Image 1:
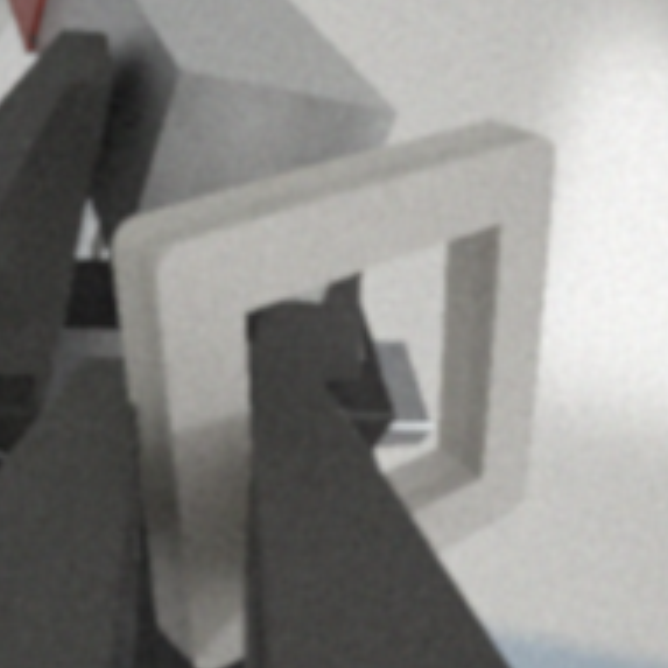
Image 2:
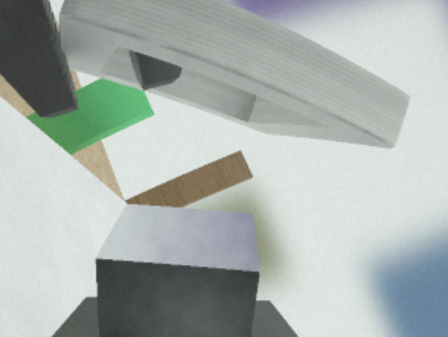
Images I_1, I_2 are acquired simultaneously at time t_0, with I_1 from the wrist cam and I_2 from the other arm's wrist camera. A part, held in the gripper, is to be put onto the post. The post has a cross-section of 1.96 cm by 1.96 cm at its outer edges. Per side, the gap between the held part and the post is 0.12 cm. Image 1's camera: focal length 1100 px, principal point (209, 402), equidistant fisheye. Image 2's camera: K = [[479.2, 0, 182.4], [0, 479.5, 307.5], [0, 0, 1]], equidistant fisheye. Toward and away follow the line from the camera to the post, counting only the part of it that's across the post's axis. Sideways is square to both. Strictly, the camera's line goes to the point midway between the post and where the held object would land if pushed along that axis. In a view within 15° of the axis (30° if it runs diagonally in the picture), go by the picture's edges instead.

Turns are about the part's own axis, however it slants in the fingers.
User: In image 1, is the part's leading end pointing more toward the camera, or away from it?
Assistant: Away
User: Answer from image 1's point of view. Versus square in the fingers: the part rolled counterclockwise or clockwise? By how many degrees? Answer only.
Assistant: Counterclockwise, 7 degrees
